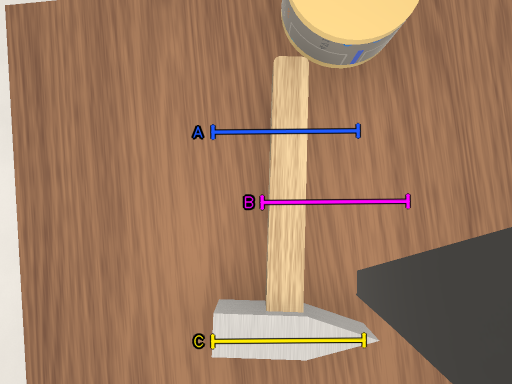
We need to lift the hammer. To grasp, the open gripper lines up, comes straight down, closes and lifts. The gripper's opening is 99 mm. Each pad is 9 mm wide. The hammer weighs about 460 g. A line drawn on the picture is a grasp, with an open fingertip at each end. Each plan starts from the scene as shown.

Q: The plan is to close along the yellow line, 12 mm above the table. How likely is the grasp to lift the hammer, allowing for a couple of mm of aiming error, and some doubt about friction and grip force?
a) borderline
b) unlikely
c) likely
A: b

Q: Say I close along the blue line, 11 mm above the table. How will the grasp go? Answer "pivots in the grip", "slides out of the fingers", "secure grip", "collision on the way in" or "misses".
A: pivots in the grip
